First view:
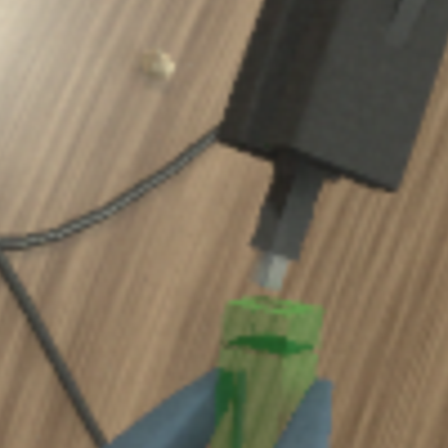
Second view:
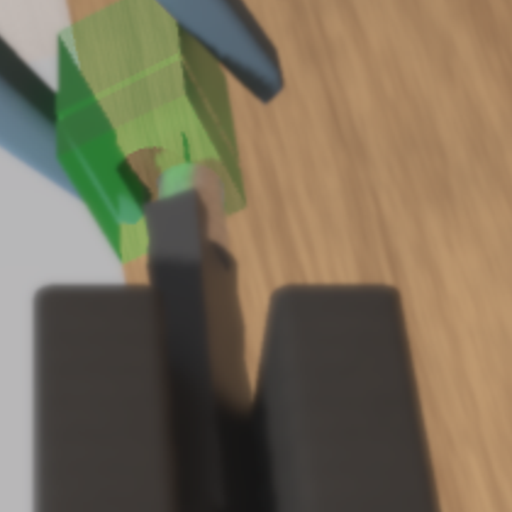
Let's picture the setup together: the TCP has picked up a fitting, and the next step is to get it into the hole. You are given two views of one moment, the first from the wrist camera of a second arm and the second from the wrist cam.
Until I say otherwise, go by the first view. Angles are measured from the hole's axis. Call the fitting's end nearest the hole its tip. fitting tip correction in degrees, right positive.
11
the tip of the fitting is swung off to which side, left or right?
left
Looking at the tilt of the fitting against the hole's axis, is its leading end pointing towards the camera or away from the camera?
Towards
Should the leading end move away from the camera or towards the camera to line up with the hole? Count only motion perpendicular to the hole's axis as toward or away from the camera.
Towards
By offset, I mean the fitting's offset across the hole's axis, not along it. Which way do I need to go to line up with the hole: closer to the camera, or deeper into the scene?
Closer to the camera.
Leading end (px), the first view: (263, 286)
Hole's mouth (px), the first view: (275, 305)
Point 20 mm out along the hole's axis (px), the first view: (291, 172)
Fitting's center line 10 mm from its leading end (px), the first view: (283, 223)
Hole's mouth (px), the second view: (152, 182)
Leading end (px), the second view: (187, 188)
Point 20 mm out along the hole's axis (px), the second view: (163, 327)
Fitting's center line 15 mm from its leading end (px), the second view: (199, 334)
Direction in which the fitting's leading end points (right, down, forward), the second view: [0.00, -0.78, 0.62]
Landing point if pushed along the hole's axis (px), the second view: (185, 173)
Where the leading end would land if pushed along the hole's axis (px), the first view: (261, 301)
